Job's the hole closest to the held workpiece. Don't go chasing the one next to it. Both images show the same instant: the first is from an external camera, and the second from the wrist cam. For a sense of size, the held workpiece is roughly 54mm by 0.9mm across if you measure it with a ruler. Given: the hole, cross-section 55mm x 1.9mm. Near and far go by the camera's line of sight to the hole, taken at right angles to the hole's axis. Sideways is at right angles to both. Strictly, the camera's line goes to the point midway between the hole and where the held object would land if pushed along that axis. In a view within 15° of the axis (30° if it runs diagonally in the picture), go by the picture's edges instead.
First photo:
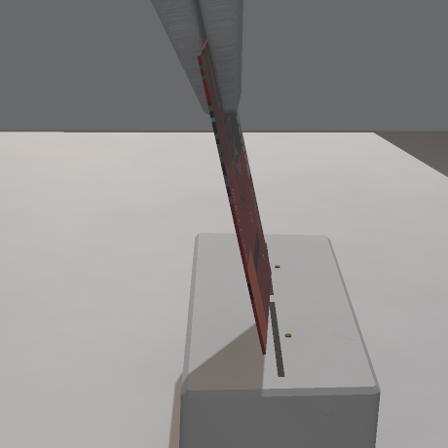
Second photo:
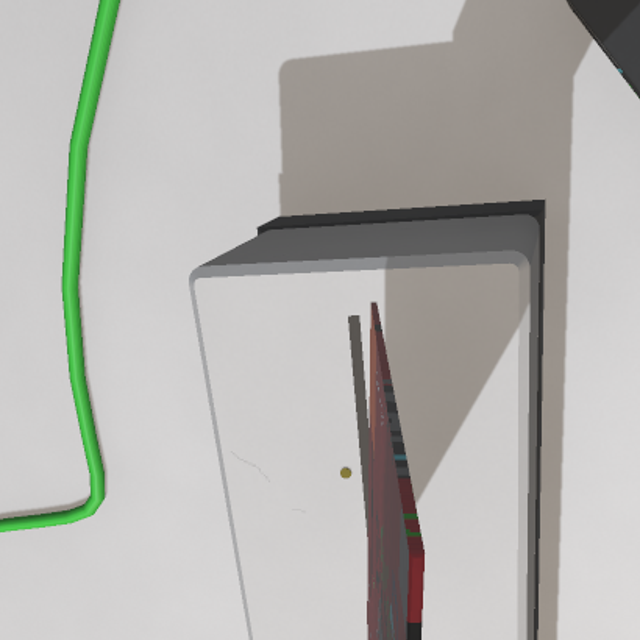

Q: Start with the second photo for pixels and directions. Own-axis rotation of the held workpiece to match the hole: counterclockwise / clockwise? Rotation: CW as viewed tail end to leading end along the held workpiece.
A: Counterclockwise
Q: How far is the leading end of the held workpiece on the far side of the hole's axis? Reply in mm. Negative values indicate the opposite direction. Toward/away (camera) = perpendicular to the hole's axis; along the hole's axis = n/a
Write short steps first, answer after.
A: The second photo: leading end at (371,473), hole at (367,472)
The first photo: leading end at (267,310), hole at (276,336)
Let g be the gap along the axis, d the offset away from the second photo's camera, and s the offset to the right in the second photo
s ≈ 0.7 mm
In the second photo it looks -0.3 mm out along the axis: 0.45 g + 0.89 d = -0.3
In the first photo it looks 7.7 mm out along the axis: 0.91 g + 0.38 d + 0.18 s = 7.7
Solving: g = 10.7 mm, d = -5.8 mm
Final answer: -5.8
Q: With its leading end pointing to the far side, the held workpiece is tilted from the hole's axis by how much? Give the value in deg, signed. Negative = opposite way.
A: 9
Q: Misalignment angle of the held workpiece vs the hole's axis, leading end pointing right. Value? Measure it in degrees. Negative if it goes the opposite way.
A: -10
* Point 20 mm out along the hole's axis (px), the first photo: (279,277)
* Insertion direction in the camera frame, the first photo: [-0.10, 0.96, 0.25]
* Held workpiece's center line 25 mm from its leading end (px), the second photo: (376,538)
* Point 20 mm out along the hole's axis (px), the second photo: (339,524)
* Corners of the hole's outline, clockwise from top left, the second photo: (348,318), (359,318), (383,604), (373,603)
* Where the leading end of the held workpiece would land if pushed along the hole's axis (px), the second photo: (384,447)
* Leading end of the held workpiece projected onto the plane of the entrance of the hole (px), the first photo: (265,342)
